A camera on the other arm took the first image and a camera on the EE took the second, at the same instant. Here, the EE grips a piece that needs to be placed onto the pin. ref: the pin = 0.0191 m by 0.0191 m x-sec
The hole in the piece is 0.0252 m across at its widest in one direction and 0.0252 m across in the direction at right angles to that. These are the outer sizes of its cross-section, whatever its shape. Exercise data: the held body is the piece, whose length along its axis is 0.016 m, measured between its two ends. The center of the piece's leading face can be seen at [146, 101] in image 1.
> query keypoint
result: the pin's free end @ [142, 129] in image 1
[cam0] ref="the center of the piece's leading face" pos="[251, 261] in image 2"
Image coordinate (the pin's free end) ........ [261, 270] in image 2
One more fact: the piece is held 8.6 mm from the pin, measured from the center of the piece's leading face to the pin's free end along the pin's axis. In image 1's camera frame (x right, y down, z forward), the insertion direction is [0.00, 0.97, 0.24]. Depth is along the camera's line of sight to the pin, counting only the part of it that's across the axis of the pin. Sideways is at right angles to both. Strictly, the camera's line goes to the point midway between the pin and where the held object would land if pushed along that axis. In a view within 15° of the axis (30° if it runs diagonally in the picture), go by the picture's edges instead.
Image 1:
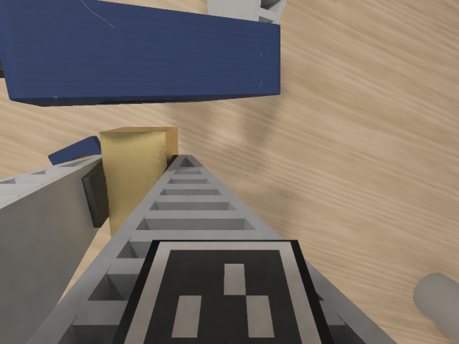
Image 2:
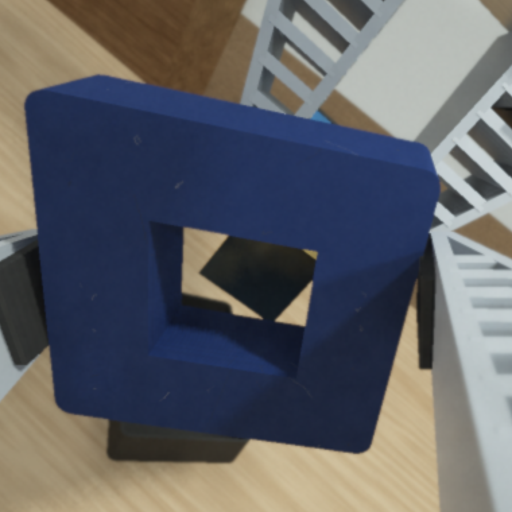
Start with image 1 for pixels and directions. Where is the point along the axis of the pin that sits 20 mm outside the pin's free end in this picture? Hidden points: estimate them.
[137, 63]
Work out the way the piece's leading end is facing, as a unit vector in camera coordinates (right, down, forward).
[0.04, 0.97, 0.23]
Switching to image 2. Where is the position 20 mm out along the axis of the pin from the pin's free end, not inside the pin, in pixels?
[234, 319]
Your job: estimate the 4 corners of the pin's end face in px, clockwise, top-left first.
[250, 209], [325, 266], [271, 324], [198, 273]
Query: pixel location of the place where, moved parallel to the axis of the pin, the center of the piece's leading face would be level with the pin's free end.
[262, 243]
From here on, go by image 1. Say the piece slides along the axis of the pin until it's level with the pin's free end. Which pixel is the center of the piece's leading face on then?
[148, 130]
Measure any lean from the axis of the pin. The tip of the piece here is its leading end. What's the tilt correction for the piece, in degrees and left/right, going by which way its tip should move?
2° left
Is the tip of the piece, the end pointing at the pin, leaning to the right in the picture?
Yes
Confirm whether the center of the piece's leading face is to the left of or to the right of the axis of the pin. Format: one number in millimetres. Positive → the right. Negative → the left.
1.8
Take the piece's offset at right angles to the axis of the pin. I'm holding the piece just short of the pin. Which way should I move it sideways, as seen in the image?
Left.
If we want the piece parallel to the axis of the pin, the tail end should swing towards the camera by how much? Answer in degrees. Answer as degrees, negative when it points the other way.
1
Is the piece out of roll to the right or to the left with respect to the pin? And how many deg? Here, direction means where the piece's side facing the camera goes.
29° right
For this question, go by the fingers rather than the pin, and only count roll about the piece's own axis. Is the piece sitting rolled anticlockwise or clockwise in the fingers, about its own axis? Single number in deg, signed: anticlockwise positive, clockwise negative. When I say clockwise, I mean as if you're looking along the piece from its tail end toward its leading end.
-12
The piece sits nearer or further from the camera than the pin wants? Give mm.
Nearer, 5.9 mm.
